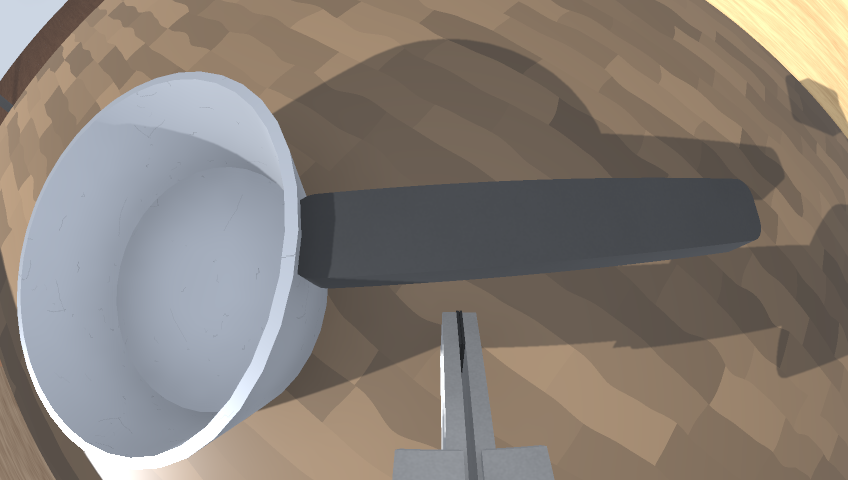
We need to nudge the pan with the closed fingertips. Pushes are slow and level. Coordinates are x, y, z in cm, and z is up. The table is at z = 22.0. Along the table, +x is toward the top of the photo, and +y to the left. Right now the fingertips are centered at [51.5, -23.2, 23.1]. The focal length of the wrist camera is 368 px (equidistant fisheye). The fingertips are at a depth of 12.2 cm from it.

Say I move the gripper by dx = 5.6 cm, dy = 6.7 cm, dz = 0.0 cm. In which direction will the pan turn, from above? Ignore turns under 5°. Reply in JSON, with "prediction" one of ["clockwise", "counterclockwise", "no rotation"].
{"prediction": "counterclockwise"}

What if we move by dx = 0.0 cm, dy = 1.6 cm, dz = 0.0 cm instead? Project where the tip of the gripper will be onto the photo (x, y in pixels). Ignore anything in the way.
[411, 335]
